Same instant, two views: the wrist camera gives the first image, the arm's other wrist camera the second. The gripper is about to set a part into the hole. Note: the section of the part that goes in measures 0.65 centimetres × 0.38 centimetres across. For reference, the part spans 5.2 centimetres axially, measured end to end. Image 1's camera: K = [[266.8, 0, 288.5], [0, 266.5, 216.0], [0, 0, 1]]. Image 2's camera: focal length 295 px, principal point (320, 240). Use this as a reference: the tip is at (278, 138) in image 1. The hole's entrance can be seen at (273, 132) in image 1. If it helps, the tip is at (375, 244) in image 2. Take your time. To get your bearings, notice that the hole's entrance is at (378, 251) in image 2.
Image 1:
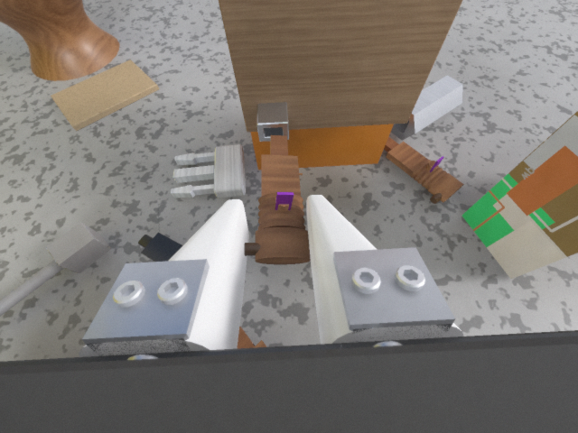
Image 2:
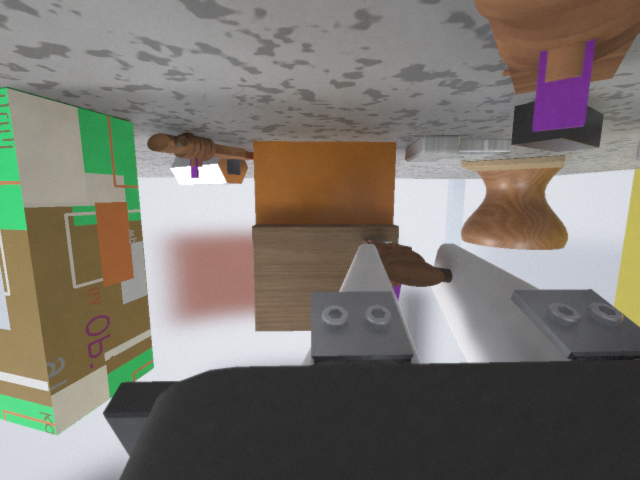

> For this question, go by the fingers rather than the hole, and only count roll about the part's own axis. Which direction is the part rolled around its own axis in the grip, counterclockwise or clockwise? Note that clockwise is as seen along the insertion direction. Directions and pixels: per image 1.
Clockwise
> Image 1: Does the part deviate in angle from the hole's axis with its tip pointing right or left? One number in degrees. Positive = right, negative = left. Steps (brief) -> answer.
Tip at (278, 138)
50 mm back along its center line: (283, 255)
If it were straight, that would be at (283, 255)
The difference has a component of 0.0 px right
At about 3.2 px/mm, that's 0.0 / 3.2 = 0.0 mm
Its tail end leans asin(0.0 / 50) = 0° that way
So: 0
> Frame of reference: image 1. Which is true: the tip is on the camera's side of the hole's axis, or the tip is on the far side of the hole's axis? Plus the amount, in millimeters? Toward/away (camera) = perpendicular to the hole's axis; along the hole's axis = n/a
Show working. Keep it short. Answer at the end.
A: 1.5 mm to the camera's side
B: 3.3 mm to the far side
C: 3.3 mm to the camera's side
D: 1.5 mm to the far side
Image 1: tip at (278, 138), hole at (273, 132)
Image 2: tip at (375, 244), hole at (378, 251)
Let g be the gap along the axis, d the offset away from image 1's camera, and s the offset to the right in image 1
s ≈ 1.9 mm
In image 1 it looks 2.4 mm out along the axis: 0.69 g + 0.72 d - 0.01 s = 2.4
In image 2 it looks -3.3 mm out along the axis: 0.28 g - 0.57 d - 0.77 s = -3.3
Solving: g = 0.1 mm, d = 3.3 mm
So: B
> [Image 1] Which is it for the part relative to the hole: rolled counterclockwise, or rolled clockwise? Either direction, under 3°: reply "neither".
Clockwise
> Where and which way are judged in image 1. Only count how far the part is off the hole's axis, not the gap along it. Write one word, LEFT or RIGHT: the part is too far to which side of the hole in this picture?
RIGHT
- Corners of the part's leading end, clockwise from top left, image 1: (270, 134), (287, 135), (286, 142), (270, 141)
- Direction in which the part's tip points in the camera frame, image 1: [-0.05, -0.87, 0.48]
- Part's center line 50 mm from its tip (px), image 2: (412, 272)
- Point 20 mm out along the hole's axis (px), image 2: (390, 260)
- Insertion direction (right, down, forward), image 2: [-0.03, -0.15, 0.99]
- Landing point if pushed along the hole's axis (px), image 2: (375, 244)
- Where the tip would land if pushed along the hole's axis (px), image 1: (278, 138)
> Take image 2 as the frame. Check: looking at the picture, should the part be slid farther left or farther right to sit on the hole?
Farther right
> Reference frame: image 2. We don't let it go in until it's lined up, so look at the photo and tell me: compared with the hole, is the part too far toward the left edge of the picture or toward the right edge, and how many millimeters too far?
Toward the left edge, 1.8 mm
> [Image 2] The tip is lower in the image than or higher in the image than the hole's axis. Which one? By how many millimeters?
Higher, 3.2 mm
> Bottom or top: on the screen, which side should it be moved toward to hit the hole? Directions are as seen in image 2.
bottom
